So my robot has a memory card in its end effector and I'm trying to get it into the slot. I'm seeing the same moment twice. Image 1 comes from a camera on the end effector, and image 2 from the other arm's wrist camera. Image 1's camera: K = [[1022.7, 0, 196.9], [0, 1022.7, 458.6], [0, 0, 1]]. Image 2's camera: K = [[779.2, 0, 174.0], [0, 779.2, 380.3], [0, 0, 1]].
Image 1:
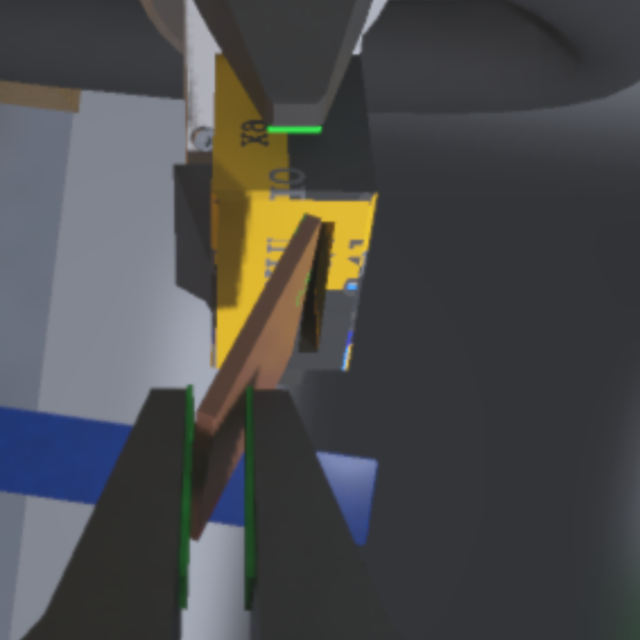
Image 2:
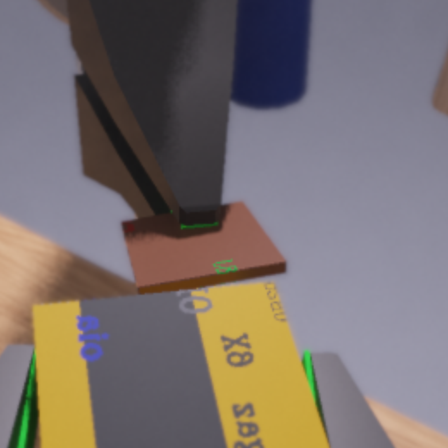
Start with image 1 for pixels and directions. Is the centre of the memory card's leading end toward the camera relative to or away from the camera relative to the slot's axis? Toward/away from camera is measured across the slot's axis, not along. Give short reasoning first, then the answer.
Image 1: leading end at [298, 288], slot at [315, 291]
Image 2: leading end at [213, 280], slot at [156, 319]
Let g be the gap along the axis, d the offset away from image 1's camera, and s the offset to the right in image 1
s ≈ -2.2 mm
In image 1 it looks -0.6 mm out along the axis: 0.7 g + 0.71 d + 0.01 s = -0.6
In image 2 it looks 10.0 mm across the axis (right is positive): -0.97 d + 0.24 s = 10.0
Solving: g = 10.2 mm, d = -10.9 mm
Final answer: toward
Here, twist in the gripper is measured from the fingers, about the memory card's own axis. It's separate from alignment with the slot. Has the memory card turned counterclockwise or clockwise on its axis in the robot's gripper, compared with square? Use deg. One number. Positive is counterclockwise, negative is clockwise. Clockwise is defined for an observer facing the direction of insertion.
-5
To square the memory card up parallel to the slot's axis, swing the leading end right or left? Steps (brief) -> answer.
Leading end at [298, 288]
30 mm back along its center line: [204, 469]
If it were straight, that would be at [307, 488]
The difference has a component of 102.1 px left
At about 9.32 px/mm, that's 102.1 / 9.32 = 11.0 mm
Its rear end leans asin(11.0 / 30) = 22° that way, so its leading end points right
Final answer: left
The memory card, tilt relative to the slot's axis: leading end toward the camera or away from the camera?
away
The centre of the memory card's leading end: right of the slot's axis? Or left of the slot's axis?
left
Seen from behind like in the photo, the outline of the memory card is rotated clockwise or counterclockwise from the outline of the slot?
clockwise
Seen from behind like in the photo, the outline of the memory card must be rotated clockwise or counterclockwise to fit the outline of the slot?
counterclockwise
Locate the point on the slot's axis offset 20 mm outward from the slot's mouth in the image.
[322, 404]
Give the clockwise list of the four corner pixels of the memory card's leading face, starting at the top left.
[305, 211], [322, 217], [291, 354], [277, 348]
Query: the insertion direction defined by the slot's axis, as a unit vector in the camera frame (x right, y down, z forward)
[0.03, -0.81, 0.59]
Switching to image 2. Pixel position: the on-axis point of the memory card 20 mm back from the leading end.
[192, 237]
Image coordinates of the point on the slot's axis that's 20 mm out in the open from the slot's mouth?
[139, 228]
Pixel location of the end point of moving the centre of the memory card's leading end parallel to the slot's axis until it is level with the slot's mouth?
[226, 328]
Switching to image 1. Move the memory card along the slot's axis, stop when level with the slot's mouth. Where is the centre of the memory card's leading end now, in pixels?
[295, 232]
